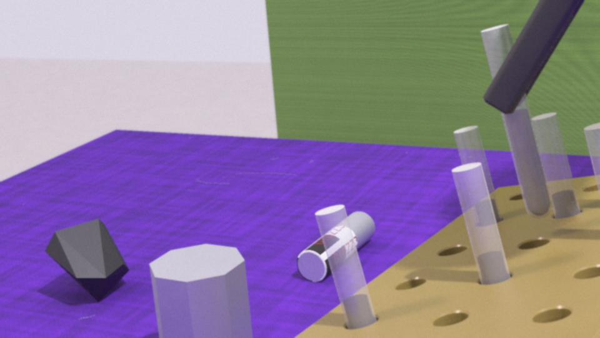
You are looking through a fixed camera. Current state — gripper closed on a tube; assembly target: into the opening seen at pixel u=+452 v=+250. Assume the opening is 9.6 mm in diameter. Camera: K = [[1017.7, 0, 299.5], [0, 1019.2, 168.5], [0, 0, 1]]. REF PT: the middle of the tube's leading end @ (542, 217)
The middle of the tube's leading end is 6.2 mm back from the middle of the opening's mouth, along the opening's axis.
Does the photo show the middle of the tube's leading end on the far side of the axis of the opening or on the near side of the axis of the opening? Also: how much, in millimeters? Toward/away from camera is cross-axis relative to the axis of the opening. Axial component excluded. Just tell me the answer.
Near side, 9.5 mm

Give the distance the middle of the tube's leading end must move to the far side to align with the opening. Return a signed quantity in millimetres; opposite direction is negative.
+9.5

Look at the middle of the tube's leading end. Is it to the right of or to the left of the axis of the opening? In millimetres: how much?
Right, 29.7 mm

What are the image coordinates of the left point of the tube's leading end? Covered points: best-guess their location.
(535, 218)

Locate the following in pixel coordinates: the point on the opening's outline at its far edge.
(452, 246)

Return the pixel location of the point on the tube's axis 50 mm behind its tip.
(503, 61)

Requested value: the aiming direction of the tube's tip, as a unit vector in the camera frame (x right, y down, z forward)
[0.27, 0.95, 0.16]

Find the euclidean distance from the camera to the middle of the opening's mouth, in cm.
33.6 cm

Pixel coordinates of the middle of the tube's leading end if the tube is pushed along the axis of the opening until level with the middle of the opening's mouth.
(546, 236)

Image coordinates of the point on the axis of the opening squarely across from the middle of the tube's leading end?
(447, 232)
